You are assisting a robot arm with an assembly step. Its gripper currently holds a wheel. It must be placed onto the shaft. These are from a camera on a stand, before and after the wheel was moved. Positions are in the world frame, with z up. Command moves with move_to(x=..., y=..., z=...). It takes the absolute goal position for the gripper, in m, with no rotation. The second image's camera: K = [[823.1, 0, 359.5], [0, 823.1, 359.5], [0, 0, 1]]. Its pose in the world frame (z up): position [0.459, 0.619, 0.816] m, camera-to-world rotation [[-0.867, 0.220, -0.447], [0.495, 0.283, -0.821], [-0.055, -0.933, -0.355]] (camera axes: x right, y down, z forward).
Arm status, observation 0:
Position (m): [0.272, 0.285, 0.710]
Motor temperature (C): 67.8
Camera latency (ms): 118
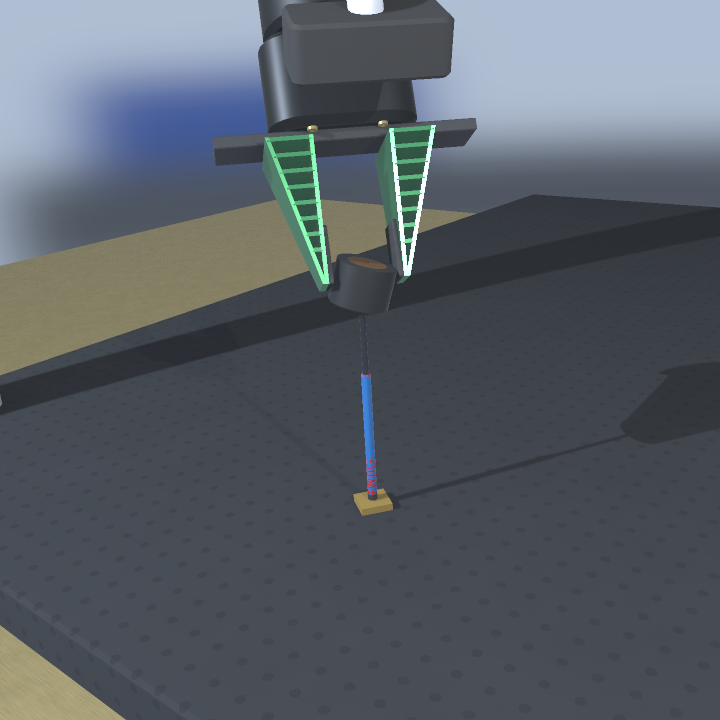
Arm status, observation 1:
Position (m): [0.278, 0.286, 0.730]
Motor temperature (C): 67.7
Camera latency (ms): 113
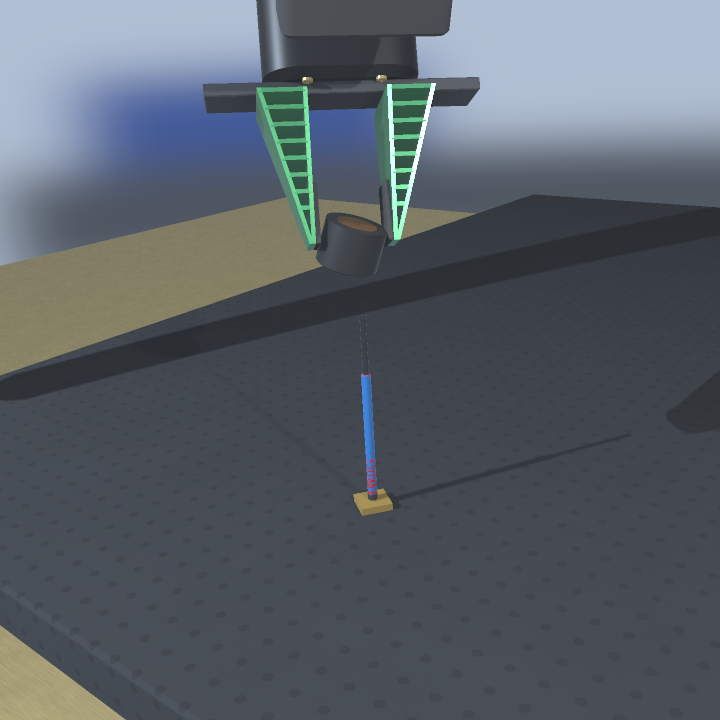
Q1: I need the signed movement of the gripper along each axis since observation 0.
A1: [0.006, 0.001, 0.020]

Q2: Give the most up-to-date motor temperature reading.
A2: 67.7 C

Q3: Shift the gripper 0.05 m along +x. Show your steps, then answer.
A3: Now at [0.278, 0.286, 0.730]
Move by [0.050, 0.000, 0.000]
x: 0.278 + 0.050 = 0.328
y: 0.286 + 0.000 = 0.286
z: 0.730 + 0.000 = 0.730
Final answer: move_to(x=0.328, y=0.286, z=0.730)
